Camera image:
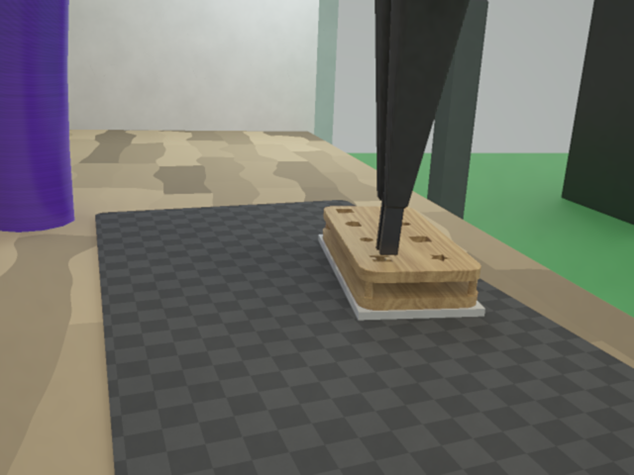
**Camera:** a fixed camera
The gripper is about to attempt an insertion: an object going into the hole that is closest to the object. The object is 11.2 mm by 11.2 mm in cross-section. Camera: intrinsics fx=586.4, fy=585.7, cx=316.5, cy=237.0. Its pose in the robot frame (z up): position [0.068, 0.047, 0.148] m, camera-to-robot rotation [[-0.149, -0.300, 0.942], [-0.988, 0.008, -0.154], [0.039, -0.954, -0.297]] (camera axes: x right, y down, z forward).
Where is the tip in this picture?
(386, 252)
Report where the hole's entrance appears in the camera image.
(380, 258)
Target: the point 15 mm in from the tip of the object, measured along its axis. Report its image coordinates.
(389, 229)
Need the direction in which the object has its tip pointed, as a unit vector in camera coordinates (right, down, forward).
[-0.09, 0.94, 0.33]
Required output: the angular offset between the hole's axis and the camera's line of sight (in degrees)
71
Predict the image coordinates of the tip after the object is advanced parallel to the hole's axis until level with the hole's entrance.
(385, 260)
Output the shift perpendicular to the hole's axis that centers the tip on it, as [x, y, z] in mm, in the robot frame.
[3.2, 2.4, 0.0]
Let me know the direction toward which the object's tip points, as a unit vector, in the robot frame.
[0.04, 0.04, -1.00]
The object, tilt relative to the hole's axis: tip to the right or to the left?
Left
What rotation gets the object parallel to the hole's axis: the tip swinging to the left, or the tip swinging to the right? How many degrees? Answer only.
3° right
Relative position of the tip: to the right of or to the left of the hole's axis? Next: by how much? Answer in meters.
0.0032 m right
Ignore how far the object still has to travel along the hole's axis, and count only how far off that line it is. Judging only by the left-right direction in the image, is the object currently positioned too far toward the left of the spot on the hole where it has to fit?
No
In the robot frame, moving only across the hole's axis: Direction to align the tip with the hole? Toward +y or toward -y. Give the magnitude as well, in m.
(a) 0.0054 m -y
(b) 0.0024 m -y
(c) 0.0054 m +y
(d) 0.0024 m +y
d
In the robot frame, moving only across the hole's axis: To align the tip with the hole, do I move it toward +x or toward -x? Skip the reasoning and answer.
+x
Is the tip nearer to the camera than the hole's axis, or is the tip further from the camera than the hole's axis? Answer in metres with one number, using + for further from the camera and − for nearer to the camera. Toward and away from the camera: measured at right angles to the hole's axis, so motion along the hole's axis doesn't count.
-0.0024
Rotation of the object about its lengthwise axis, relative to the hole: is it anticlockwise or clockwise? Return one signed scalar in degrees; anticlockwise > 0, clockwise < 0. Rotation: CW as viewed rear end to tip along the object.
0
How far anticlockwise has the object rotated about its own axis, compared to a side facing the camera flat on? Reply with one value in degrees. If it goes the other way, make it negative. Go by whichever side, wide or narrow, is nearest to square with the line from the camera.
17
